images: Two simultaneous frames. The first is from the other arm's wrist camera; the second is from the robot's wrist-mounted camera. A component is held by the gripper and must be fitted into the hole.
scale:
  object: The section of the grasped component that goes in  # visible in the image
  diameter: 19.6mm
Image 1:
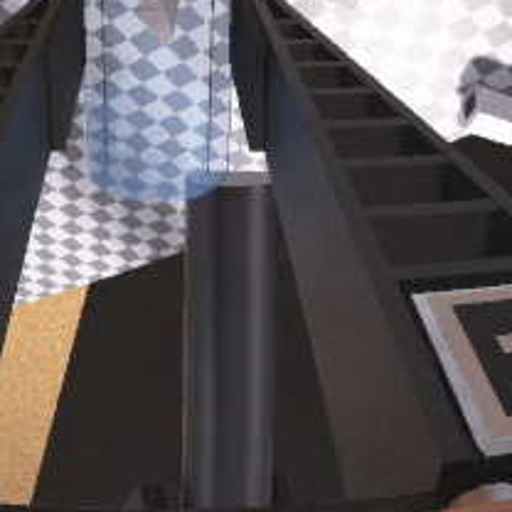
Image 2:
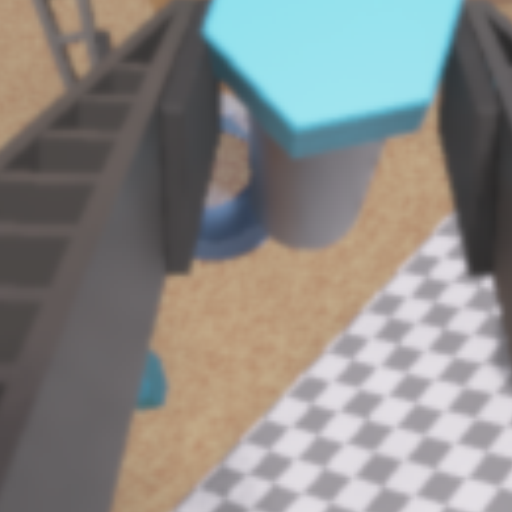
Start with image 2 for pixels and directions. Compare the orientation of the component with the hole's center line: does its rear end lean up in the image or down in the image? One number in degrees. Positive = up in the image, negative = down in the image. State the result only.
21
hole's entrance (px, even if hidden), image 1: (157,165)
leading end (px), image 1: (233,177)
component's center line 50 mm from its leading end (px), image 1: (229,403)
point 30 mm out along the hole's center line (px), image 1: (157,286)
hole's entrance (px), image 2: (214,186)
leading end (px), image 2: (306,195)
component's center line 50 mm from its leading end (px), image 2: (317,123)
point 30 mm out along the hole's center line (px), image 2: (224,217)
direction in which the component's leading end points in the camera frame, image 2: [-0.07, 0.37, 0.93]
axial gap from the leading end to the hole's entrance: 5.4 mm
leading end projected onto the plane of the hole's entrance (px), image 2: (302,191)
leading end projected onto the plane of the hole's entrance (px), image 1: (235,154)
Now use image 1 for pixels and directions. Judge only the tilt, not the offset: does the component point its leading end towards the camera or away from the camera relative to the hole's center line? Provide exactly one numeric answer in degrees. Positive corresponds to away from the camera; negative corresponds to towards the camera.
22
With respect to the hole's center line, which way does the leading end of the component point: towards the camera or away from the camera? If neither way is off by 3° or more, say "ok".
away
